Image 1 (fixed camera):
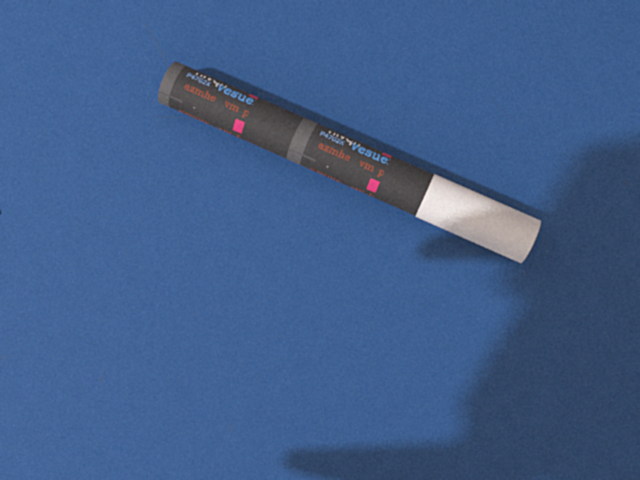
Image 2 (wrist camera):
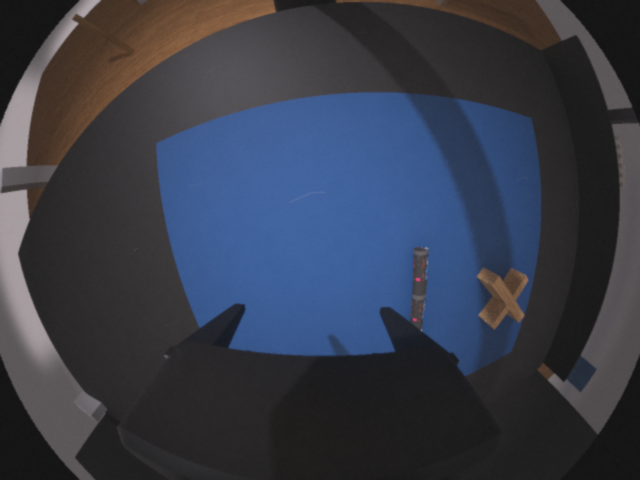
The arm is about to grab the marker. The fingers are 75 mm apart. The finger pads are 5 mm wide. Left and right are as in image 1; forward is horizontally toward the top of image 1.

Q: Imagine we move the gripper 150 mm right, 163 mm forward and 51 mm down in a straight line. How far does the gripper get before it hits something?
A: All the way
